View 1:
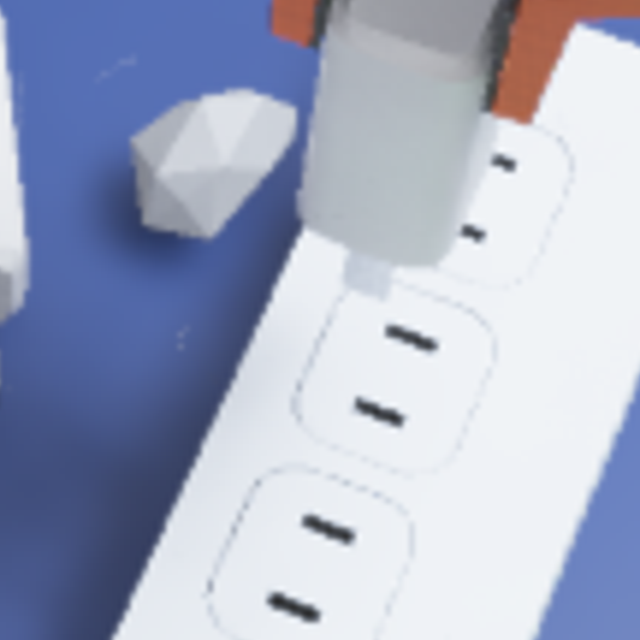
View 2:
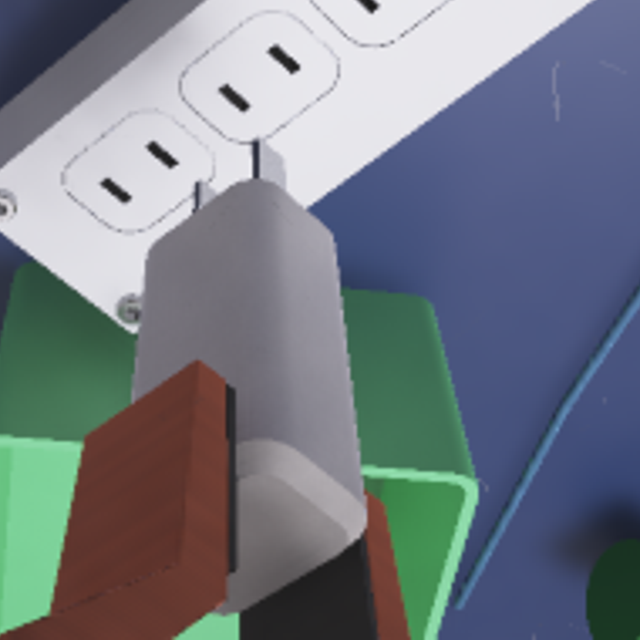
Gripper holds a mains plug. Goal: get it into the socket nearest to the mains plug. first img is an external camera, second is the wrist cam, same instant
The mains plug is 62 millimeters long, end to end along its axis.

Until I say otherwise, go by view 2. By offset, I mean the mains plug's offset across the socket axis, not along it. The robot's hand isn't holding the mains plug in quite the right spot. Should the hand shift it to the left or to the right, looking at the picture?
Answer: It should shift it to the right.
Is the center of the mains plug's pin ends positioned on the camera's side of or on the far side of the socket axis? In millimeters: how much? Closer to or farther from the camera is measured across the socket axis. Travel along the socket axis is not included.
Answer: Camera's side, 3.2 mm
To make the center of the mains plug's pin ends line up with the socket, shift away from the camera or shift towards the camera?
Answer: Away
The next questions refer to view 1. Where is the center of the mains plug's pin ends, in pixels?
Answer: (382, 253)
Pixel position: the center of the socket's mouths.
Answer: (395, 375)
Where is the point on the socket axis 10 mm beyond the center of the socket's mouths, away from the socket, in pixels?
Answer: (405, 336)
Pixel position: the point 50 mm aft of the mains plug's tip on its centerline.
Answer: (425, 31)
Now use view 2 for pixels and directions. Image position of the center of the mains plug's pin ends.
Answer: (239, 169)
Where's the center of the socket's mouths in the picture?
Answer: (259, 79)
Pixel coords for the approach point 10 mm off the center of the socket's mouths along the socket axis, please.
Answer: (261, 111)
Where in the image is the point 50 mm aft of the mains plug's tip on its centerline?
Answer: (240, 447)
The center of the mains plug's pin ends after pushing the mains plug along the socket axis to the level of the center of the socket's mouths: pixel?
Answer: (234, 66)
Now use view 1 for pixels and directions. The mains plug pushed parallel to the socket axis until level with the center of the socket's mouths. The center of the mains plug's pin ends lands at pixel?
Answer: (354, 369)
